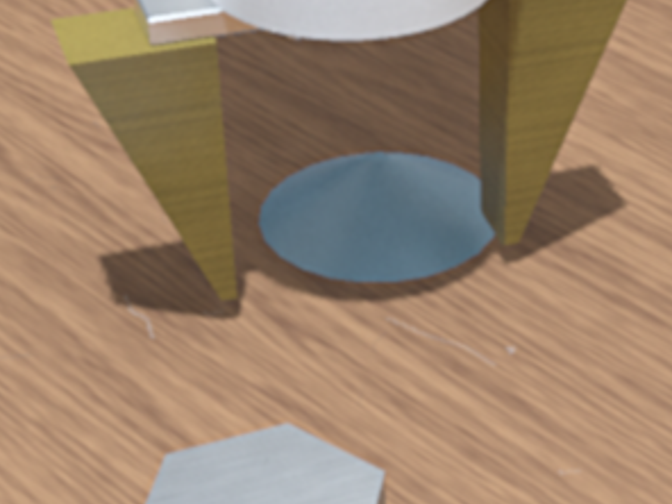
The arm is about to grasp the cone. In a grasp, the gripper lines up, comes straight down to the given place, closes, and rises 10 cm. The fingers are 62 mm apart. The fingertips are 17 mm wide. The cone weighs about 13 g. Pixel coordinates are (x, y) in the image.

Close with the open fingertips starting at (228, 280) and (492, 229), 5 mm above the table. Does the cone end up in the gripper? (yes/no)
no
